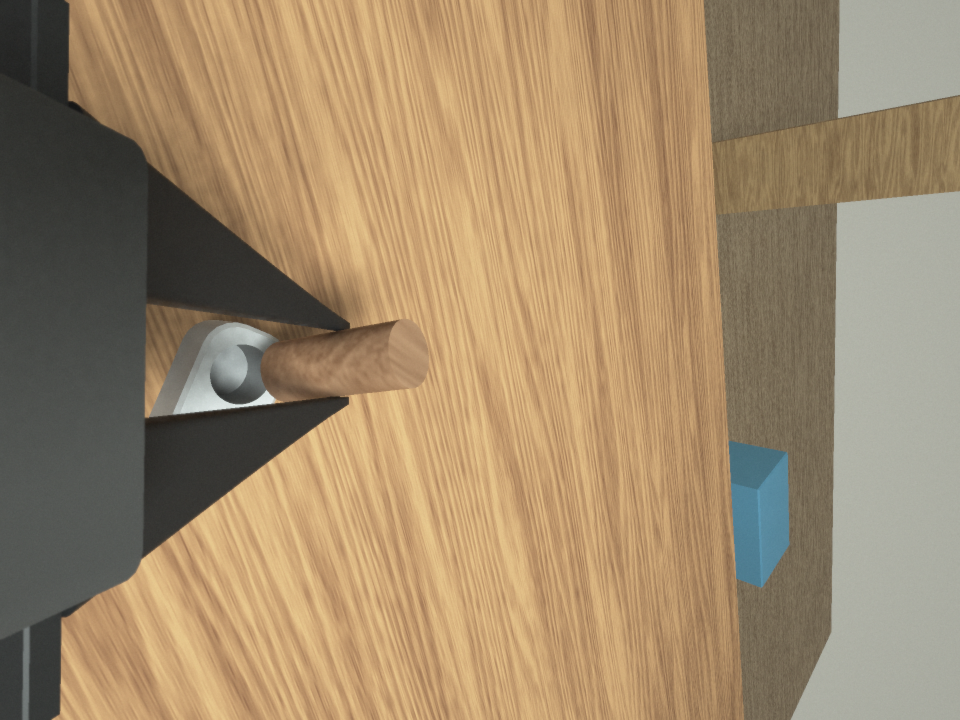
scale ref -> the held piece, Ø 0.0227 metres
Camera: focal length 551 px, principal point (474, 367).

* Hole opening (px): (242, 374)
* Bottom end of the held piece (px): (285, 371)
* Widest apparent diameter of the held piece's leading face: 61 px
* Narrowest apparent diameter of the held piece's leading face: 47 px
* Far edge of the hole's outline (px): (270, 382)
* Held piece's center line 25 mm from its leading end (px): (336, 364)
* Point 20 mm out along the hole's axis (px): (263, 381)
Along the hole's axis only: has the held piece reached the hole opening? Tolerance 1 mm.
No
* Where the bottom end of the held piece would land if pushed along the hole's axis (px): (268, 367)
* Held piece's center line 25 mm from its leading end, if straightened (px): (317, 379)
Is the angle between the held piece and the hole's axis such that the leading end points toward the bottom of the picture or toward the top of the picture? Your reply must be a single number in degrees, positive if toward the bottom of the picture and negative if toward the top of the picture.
+16
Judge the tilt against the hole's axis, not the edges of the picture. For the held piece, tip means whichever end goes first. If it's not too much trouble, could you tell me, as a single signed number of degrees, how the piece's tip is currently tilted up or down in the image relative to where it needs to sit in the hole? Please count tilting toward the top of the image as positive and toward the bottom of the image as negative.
-16°
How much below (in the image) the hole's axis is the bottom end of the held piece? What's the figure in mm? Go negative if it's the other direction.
-5.3
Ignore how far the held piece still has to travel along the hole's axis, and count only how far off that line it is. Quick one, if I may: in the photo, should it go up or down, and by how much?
Down, 5.3 mm
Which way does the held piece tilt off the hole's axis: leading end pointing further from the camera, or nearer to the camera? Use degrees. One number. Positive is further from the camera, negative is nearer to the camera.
-15
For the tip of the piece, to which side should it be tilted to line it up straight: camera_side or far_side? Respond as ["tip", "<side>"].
["tip", "far_side"]
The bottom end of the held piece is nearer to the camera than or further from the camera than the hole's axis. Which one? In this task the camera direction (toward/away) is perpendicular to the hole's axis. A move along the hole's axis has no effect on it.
Further
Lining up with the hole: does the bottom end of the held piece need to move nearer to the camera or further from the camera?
Nearer
